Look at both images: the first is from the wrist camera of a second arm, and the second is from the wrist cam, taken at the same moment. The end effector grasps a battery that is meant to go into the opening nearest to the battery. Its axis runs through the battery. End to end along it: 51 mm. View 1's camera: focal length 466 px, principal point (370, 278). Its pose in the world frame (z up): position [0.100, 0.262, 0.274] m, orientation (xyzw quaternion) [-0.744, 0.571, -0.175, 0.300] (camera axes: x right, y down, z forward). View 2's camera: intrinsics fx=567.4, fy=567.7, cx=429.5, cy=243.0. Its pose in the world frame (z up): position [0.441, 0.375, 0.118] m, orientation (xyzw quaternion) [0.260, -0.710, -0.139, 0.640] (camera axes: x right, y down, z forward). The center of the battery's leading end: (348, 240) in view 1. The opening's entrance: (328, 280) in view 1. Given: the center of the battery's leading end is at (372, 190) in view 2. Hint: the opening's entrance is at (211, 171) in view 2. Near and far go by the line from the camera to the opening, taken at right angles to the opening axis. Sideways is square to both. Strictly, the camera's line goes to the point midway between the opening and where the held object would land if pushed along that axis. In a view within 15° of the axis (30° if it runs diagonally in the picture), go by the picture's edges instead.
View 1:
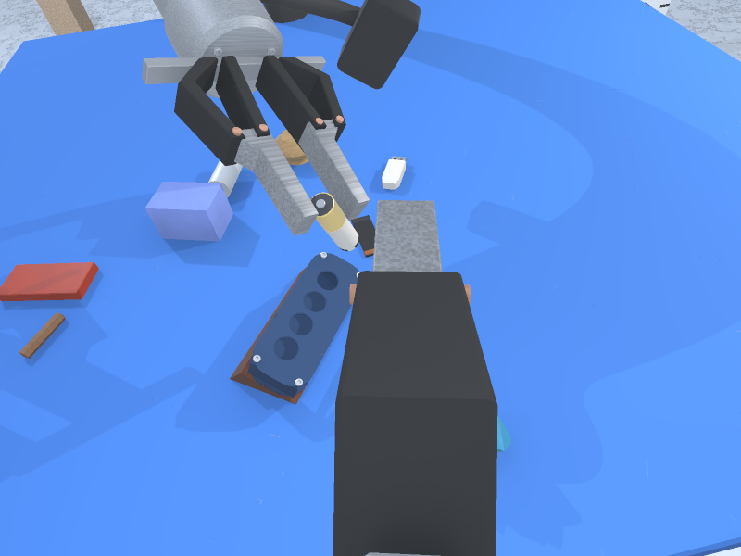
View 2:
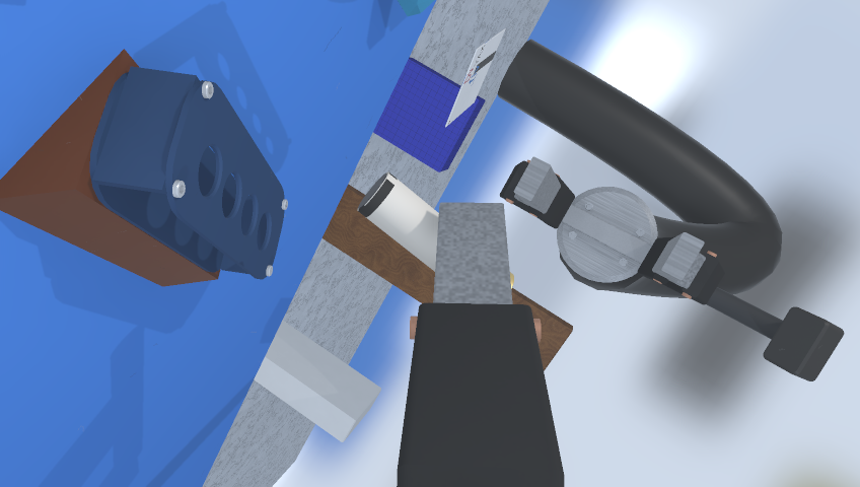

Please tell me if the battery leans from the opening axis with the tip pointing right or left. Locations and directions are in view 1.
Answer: Right
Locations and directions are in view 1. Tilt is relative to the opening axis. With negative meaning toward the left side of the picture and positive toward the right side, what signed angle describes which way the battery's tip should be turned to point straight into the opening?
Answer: -25°
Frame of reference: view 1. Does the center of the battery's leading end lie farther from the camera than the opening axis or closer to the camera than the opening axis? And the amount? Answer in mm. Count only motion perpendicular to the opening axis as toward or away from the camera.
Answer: 2 mm farther
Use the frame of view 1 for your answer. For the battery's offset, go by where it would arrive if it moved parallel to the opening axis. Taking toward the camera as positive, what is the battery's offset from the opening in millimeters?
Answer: -2 mm
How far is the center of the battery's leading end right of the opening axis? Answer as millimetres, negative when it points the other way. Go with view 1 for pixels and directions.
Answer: 1
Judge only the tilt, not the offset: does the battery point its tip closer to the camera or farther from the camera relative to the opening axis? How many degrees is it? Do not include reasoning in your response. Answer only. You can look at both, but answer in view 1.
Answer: 24° farther
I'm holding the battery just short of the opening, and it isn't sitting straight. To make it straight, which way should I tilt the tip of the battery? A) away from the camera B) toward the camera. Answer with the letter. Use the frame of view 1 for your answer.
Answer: B
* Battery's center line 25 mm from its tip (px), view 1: (336, 224)
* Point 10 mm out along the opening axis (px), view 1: (331, 273)
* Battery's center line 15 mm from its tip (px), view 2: (412, 222)
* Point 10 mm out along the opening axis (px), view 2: (244, 176)
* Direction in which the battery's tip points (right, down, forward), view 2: [-0.75, -0.60, -0.25]
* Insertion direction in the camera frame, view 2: [-0.99, -0.14, 0.03]
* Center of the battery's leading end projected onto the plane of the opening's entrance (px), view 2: (208, 167)
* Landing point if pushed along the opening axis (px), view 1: (329, 278)
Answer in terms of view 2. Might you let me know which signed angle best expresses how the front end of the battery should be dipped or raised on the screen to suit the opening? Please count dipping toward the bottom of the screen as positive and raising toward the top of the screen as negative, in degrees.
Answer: +31°
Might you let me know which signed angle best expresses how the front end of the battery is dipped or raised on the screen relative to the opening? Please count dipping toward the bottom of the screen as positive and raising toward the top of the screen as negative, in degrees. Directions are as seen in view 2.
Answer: -31°
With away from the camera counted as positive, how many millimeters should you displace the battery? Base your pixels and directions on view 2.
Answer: 2 mm
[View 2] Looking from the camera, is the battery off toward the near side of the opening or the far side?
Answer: Near side
